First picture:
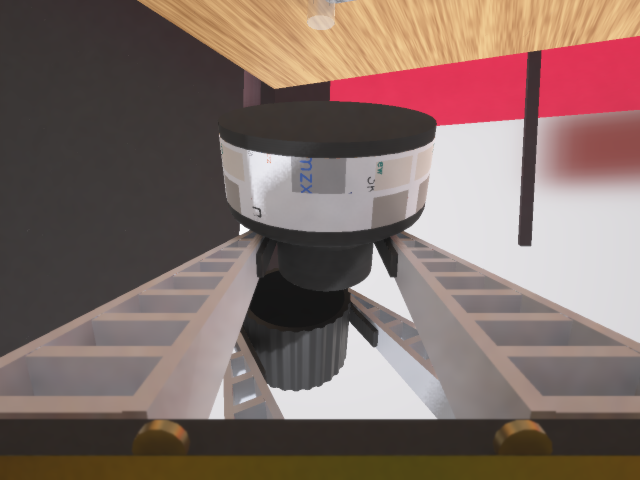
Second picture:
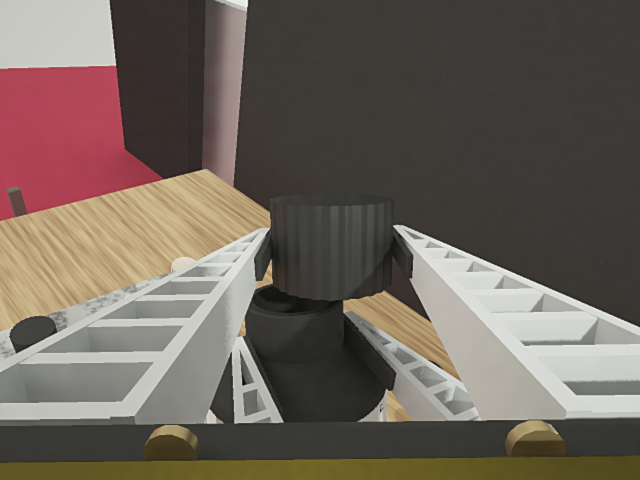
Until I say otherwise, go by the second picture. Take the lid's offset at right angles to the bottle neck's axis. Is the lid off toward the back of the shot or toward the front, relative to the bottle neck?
Toward the front
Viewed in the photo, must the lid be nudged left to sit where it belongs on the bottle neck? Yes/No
Yes
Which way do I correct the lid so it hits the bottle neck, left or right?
left
